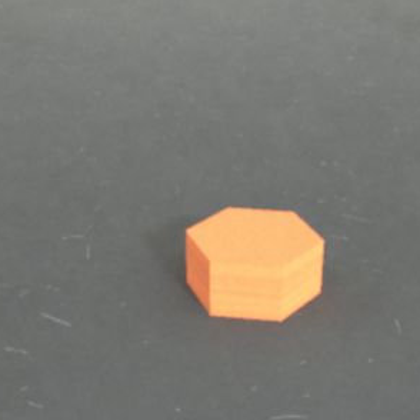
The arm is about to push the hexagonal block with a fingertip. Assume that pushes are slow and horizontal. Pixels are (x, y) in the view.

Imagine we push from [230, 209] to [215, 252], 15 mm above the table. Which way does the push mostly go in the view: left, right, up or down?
down

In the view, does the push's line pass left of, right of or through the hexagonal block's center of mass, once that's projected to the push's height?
Left of it

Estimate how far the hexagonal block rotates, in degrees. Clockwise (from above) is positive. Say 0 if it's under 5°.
-33
